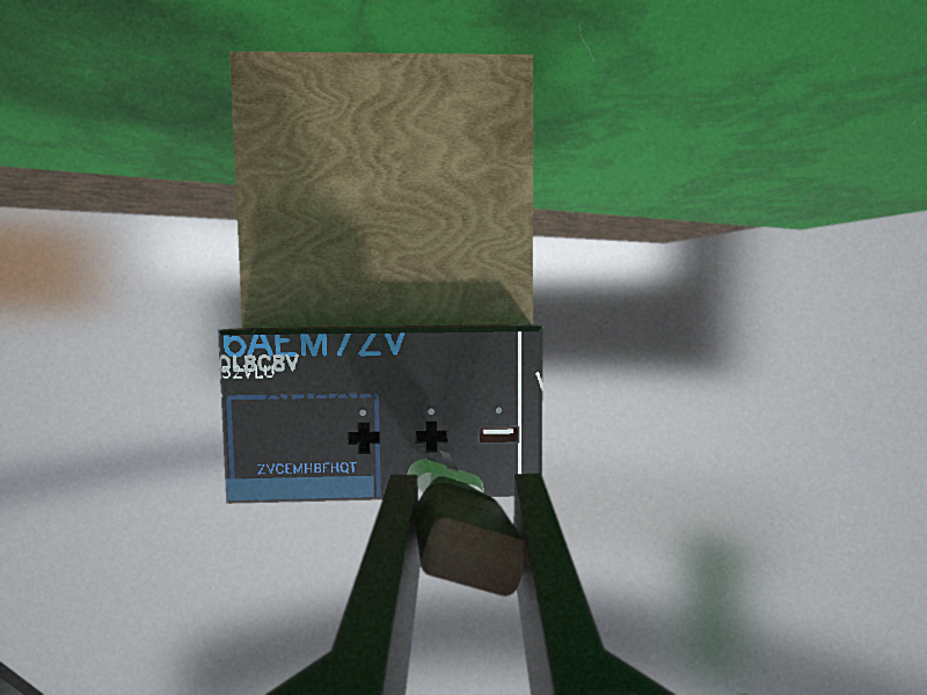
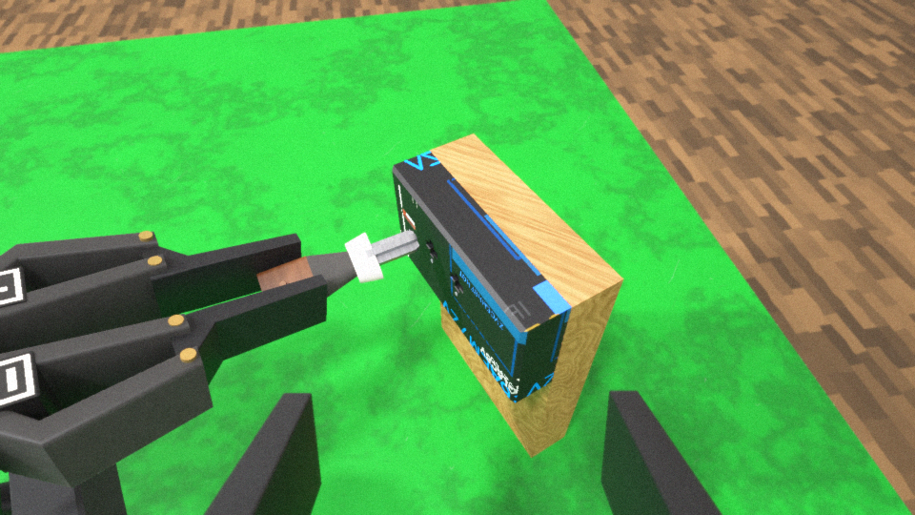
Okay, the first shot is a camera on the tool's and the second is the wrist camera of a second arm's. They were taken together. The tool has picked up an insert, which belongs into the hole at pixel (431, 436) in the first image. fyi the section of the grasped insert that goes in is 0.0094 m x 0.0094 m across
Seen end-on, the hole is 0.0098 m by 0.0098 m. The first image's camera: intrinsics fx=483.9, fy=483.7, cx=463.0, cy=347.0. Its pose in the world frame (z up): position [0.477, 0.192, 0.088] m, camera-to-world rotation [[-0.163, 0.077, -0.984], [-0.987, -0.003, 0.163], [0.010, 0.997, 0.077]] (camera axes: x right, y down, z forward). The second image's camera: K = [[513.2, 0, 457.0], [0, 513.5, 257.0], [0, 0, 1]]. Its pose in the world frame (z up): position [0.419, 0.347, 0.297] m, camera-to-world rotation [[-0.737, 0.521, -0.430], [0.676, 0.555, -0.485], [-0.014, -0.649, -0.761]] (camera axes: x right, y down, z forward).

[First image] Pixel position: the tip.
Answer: [438, 464]

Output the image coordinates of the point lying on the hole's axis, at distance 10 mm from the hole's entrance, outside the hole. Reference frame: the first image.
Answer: [430, 445]

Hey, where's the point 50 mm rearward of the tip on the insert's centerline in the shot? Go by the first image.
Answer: [463, 525]

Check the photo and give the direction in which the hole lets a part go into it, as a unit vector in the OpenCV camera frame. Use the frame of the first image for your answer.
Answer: [-0.04, -0.08, 1.00]

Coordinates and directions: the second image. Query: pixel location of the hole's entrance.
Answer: [431, 248]

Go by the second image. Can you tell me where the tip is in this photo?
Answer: [416, 239]

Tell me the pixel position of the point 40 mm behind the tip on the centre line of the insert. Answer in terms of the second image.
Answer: [326, 273]

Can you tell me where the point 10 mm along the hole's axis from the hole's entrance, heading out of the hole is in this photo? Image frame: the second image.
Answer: [411, 257]

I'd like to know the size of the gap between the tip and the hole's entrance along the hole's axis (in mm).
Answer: 5.8 mm

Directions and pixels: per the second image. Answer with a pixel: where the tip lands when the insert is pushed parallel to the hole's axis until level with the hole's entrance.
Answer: [428, 234]

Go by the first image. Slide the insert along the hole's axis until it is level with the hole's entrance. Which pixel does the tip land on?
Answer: [438, 458]

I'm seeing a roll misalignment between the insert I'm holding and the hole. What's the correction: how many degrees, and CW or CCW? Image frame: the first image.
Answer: 20° CCW

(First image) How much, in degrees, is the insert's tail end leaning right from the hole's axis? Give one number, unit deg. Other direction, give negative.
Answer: 6

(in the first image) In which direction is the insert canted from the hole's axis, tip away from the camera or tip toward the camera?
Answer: Away

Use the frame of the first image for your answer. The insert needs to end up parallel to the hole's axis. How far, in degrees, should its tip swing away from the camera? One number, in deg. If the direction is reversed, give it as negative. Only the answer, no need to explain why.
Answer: -4

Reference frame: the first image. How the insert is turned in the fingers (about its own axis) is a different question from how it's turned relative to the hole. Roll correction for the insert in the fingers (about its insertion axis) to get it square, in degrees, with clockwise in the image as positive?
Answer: -20°

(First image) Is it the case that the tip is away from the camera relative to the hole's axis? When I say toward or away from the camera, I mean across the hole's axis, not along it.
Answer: Yes

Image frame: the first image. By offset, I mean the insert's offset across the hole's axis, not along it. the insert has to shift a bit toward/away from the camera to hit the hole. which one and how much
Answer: toward, 7.3 mm

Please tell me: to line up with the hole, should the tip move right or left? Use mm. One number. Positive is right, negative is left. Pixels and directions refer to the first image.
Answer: -2.7

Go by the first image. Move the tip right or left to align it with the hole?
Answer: Left

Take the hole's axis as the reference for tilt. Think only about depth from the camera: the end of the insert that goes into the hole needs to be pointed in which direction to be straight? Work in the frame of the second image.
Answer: Away from the camera

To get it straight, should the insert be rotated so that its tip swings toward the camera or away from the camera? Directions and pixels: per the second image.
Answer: Away from the camera

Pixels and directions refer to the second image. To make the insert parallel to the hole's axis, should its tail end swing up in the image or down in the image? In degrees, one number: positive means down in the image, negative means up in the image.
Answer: 3

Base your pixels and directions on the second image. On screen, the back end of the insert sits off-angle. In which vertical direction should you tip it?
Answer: Down
